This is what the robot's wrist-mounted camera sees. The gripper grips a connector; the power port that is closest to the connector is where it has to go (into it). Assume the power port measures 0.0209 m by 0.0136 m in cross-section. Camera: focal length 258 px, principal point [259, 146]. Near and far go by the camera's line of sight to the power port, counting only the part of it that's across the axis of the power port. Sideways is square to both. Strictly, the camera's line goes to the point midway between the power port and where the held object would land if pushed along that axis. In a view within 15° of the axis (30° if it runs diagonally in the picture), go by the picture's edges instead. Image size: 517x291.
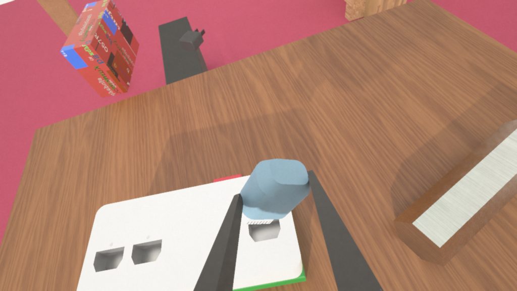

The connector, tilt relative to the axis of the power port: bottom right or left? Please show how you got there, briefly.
Bottom at [255, 212]
30 mm back along its center line: [276, 186]
If it were straight, that would be at [244, 189]
The difference has a component of 30.5 px right
At about 2.12 px/mm, that's 30.5 / 2.12 = 14.4 mm
Its upper end leans asin(14.4 / 30) = 29° that way, so its bottom points left
Answer: left

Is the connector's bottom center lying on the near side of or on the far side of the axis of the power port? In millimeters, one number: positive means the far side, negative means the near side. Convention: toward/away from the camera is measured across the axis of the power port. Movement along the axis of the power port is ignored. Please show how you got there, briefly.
Bottom at [255, 212], power port at [264, 229]
Gap along the axis ≈ 29.4 mm
Pushed straight in, it lands at [263, 229]
Its miss has a component of 1.0 px to the far side
Scale that way ≈ 1.51 px/mm
Offset = 1.0 / 1.51 = 0.7 mm
Answer: 0.7

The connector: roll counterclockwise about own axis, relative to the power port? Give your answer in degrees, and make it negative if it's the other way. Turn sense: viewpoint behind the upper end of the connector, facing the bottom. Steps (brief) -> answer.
Across its bottom, its midline runs from [253, 201] to [257, 224]
Matched to the power port, that would run from [254, 201] to [257, 224]
So it's rolled about 2° counterclockwise
Answer: 2
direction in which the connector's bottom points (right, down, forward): [-0.35, 0.60, 0.72]
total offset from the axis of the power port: 0.8 mm
